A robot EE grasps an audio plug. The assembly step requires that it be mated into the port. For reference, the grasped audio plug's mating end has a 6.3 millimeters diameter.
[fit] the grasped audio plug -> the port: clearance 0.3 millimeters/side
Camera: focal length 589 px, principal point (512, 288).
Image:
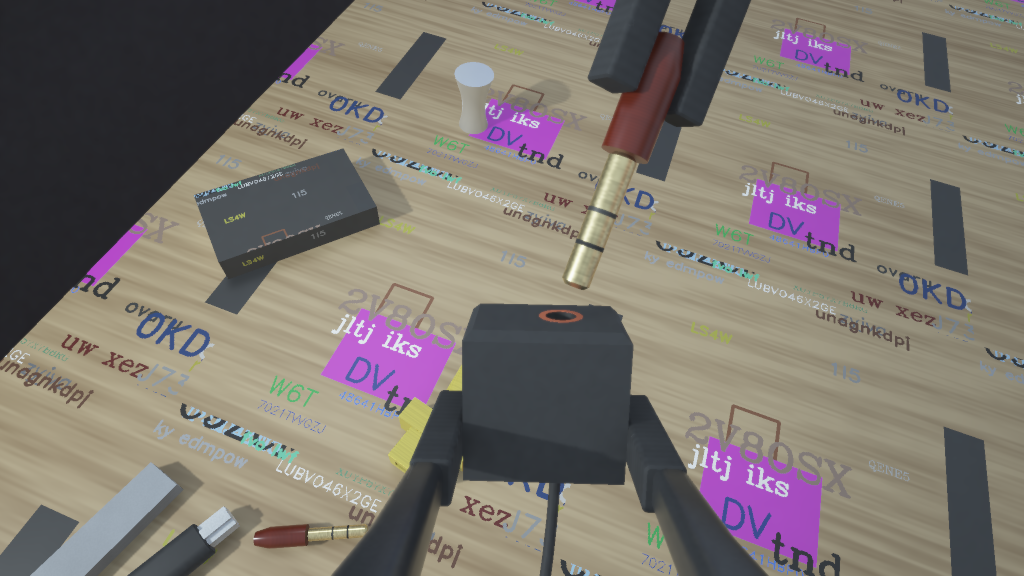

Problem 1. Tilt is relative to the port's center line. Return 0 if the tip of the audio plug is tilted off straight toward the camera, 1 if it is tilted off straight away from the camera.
0

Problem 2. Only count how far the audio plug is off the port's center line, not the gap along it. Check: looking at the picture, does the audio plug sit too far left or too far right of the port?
Too far right

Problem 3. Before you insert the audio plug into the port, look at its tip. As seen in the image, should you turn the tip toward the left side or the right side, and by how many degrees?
The right side, 19 degrees

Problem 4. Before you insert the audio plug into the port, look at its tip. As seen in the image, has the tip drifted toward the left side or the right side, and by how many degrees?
The left side, 19 degrees
